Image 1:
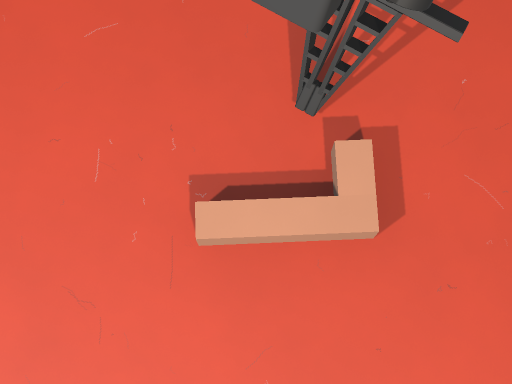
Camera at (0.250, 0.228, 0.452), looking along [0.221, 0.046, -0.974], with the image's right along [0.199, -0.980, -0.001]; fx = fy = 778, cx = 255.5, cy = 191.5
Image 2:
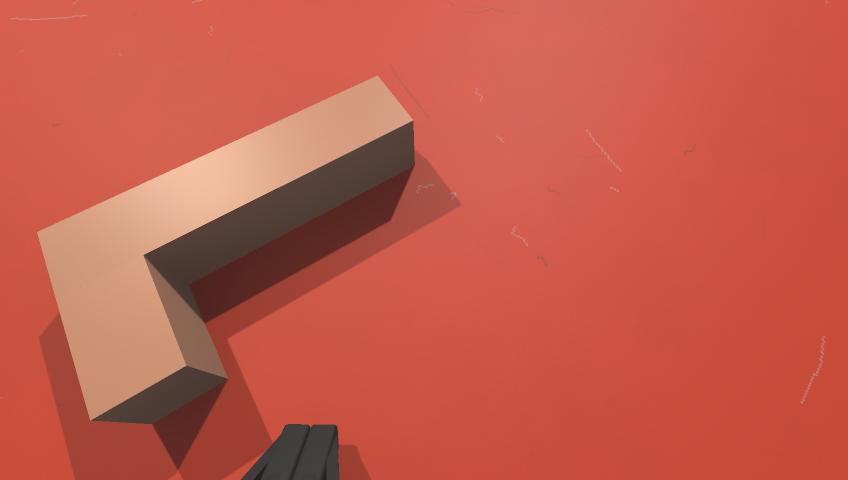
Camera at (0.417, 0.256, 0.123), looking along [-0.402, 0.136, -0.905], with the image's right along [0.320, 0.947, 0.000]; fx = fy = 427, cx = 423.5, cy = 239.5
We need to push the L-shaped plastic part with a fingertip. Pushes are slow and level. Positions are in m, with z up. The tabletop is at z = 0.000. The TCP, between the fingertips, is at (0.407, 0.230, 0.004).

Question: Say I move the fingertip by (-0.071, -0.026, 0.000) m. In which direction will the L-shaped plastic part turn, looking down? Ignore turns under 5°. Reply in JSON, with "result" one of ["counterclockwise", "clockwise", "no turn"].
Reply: {"result": "clockwise"}

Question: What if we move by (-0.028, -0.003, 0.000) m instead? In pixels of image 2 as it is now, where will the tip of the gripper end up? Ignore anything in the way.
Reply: (280, 335)
